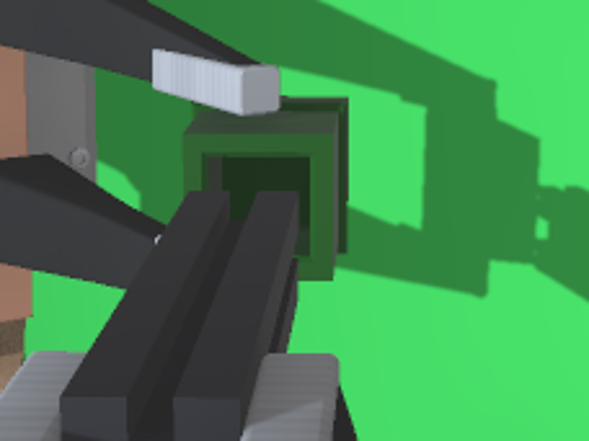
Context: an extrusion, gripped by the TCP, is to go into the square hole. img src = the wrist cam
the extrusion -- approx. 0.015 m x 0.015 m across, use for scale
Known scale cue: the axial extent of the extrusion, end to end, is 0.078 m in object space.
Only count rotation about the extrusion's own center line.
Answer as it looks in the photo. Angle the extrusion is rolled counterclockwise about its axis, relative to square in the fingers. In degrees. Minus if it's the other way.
0
